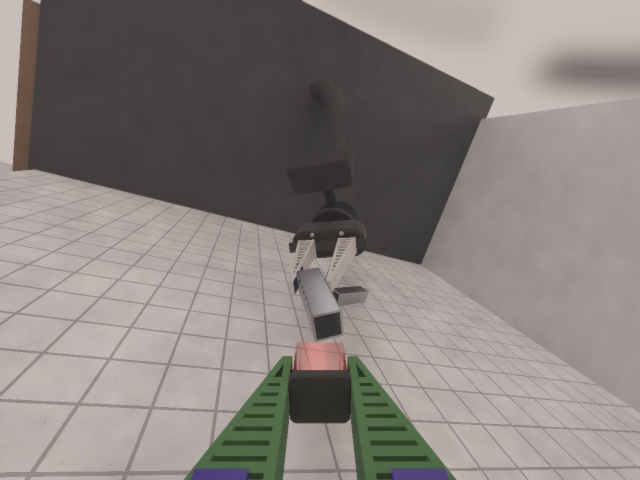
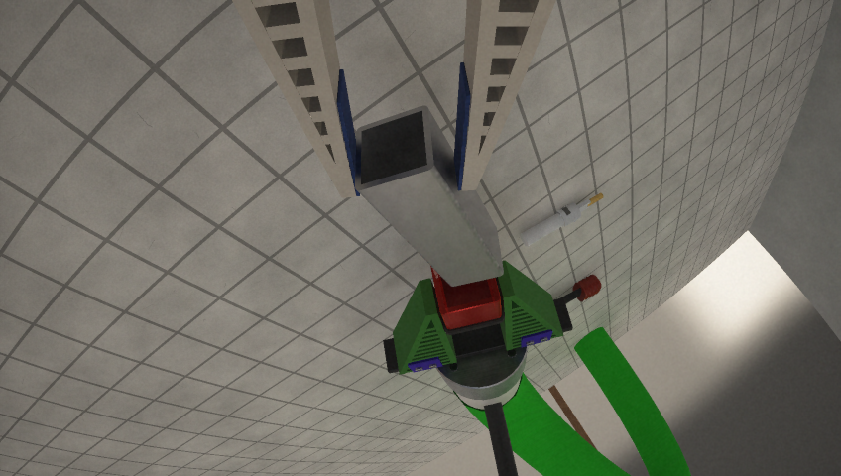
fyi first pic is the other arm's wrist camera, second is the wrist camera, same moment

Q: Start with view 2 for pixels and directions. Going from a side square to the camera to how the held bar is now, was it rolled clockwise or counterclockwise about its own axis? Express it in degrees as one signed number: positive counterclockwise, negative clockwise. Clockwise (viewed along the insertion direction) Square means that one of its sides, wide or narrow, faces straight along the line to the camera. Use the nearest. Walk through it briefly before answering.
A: Across its leading end, its midline runs from (447, 261) to (500, 249)
Square to the camera, that would run from (451, 272) to (495, 239)
So it's rolled about 26° clockwise
Final answer: -26
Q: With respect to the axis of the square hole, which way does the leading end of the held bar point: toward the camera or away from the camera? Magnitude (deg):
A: 0 degrees
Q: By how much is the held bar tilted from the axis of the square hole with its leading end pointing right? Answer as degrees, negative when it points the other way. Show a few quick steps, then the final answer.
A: Leading end at (473, 255)
50 mm back along its center line: (421, 185)
If it were straight, that would be at (459, 174)
The difference has a component of 39.6 px left
At about 3.72 px/mm, that's 39.6 / 3.72 = 10.6 mm
Its back end leans asin(10.6 / 50) = 12° that way, so its leading end points right
Final answer: 12
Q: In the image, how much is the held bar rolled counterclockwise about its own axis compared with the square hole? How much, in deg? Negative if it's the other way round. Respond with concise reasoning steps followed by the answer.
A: Across its leading end, its midline runs from (447, 261) to (500, 249)
Matched to the square hole, that would run from (447, 264) to (499, 246)
So it's rolled about 6° clockwise
Final answer: -6
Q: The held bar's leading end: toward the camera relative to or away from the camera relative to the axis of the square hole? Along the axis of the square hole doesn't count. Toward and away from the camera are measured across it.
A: Toward
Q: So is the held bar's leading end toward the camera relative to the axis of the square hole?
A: Yes
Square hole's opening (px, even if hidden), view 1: (319, 361)
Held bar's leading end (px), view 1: (328, 326)
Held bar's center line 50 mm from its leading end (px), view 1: (313, 289)
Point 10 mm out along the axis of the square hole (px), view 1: (319, 348)
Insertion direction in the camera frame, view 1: [0.00, 0.31, -0.95]
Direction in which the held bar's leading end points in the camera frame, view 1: [0.21, 0.30, -0.93]
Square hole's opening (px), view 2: (464, 280)
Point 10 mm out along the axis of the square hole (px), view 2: (462, 270)
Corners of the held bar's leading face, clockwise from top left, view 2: (444, 237), (496, 224), (504, 275), (449, 287)
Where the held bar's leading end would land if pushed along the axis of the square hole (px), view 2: (478, 284)
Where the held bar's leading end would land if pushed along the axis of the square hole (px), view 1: (329, 356)
